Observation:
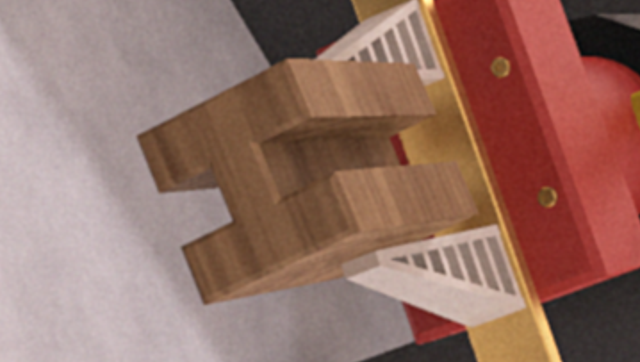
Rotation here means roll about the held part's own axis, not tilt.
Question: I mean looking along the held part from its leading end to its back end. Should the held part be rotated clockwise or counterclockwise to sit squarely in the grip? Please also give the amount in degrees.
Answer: clockwise, 4 deg
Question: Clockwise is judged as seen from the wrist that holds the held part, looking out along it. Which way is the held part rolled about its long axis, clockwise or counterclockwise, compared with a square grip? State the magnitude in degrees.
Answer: clockwise, 4 deg
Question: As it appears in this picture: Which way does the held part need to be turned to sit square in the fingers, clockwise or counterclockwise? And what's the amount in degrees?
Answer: clockwise, 4 deg
